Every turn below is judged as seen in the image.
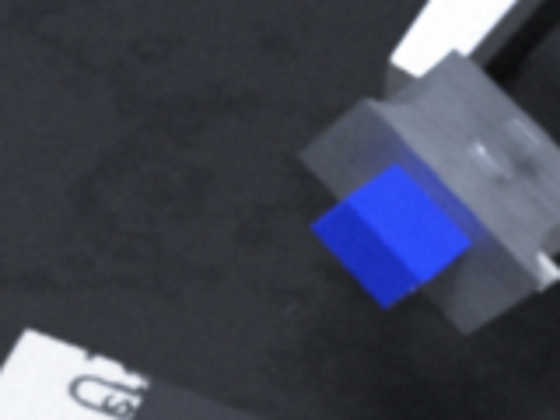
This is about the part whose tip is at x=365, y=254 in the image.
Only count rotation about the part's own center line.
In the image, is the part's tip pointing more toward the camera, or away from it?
Toward

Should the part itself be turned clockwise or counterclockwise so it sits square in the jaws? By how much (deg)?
16° counterclockwise

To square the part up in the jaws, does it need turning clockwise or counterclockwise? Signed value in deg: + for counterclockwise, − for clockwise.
+16
